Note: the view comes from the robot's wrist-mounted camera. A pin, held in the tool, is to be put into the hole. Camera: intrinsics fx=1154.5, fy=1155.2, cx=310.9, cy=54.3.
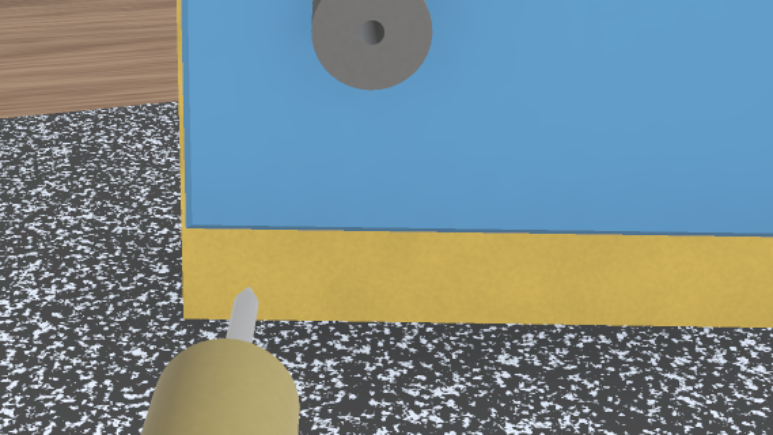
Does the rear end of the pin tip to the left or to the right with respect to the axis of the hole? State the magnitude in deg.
Left, 1°

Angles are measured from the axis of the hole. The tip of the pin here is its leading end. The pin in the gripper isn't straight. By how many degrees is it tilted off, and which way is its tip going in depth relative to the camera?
5°, tip away from the camera

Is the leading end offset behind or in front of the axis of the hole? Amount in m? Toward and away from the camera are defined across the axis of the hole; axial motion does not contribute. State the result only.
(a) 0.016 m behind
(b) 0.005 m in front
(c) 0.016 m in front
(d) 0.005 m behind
a

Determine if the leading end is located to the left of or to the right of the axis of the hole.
Left

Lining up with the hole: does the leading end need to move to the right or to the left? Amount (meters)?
Right, 0.012 m
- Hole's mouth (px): (371, 32)
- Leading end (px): (249, 288)
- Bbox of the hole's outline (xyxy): [359, 20, 384, 44]
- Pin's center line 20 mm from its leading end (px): (228, 396)
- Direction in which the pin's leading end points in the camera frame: [0.02, -0.20, 0.98]
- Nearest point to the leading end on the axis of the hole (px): (385, 125)
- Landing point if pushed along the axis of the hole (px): (266, 162)
